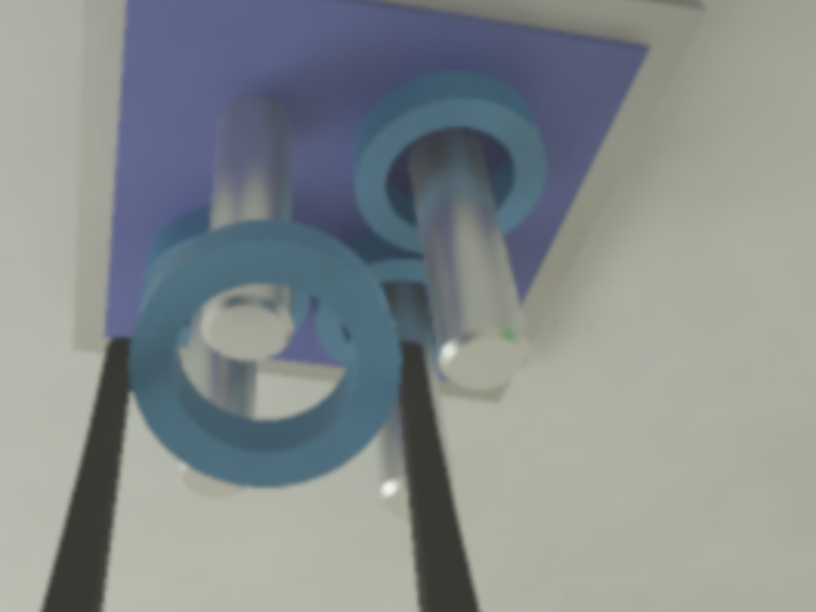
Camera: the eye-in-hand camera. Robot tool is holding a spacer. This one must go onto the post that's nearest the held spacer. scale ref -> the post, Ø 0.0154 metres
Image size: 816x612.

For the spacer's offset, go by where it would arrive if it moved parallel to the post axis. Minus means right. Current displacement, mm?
-3 mm

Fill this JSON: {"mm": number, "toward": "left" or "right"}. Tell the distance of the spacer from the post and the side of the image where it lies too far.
{"mm": 3, "toward": "right"}

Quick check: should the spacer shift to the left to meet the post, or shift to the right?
It should shift to the left.

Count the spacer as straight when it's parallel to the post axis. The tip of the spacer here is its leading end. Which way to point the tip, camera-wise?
Toward the camera.

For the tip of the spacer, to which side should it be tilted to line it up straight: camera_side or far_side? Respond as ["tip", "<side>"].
["tip", "camera_side"]

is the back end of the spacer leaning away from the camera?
no

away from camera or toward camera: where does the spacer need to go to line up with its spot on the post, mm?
away from camera, 8 mm

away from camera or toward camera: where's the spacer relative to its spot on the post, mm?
toward camera, 8 mm
